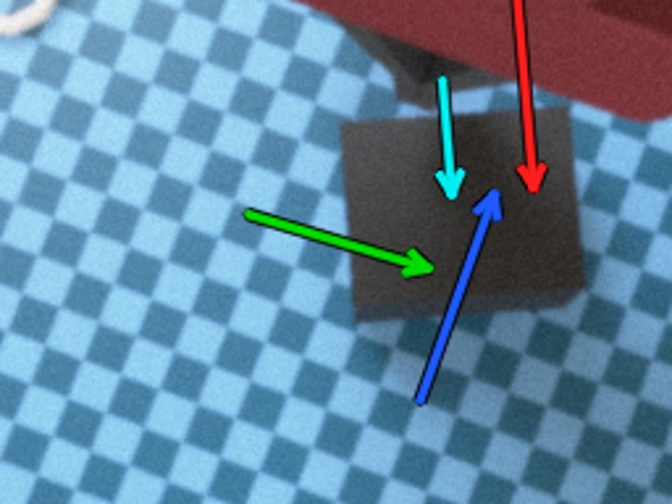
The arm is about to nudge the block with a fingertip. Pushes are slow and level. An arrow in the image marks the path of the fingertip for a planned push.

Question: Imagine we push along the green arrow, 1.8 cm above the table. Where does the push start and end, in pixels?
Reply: From [248, 214] to [428, 268]

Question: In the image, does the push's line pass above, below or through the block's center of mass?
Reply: Below it

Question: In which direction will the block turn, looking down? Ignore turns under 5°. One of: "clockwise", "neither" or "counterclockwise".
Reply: counterclockwise
